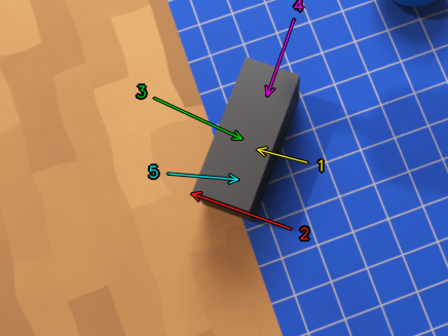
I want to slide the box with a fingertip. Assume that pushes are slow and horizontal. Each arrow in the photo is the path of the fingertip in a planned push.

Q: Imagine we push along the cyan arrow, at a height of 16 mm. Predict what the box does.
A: It slides, and turns counterclockwise by about 30° (seen from above).
